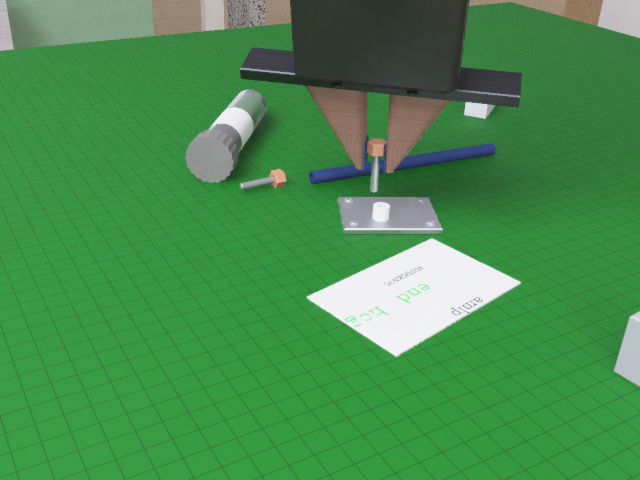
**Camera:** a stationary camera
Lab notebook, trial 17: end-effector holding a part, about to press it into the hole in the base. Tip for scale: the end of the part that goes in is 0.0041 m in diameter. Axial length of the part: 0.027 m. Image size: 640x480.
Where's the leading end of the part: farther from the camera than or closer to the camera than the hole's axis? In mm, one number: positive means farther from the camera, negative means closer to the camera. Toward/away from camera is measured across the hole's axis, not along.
-1.7
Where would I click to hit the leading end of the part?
[373, 191]
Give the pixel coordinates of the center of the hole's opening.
[381, 205]
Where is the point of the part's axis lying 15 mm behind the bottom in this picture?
[375, 164]
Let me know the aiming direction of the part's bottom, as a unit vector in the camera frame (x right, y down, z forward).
[-0.04, 0.87, 0.49]
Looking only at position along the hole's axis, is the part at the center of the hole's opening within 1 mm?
no
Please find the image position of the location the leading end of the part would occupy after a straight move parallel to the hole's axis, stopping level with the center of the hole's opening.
[372, 206]
